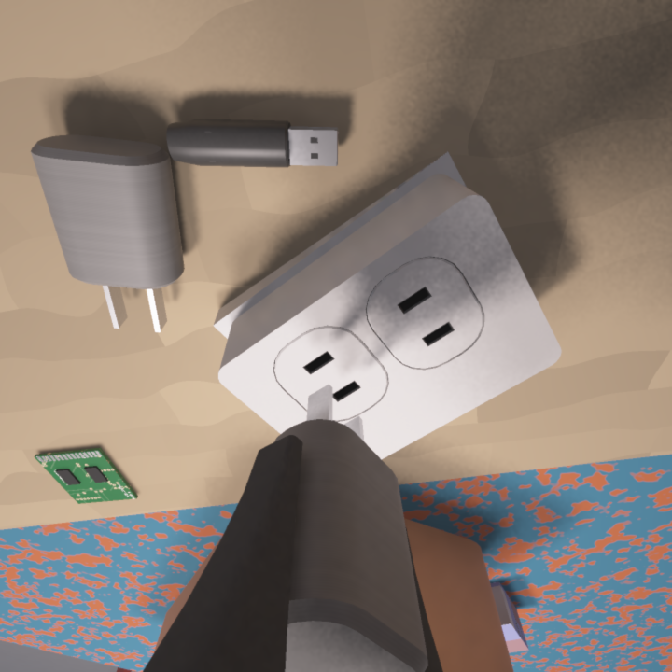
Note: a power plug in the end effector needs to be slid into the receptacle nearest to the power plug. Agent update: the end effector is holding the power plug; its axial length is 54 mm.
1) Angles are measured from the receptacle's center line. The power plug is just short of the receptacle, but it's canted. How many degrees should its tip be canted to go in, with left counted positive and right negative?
+4°

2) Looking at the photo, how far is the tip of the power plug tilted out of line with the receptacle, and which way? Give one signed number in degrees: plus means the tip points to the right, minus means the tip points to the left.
4°
